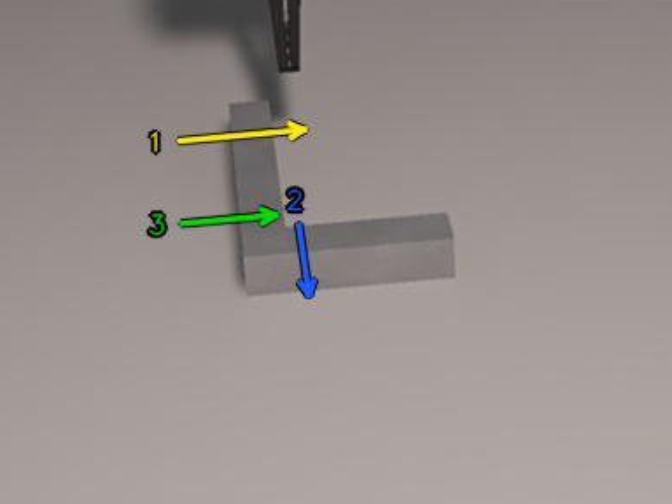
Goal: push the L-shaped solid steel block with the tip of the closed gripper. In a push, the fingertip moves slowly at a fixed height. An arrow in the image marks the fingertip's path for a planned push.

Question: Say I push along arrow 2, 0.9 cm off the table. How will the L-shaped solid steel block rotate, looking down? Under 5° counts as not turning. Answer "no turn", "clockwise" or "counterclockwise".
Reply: no turn
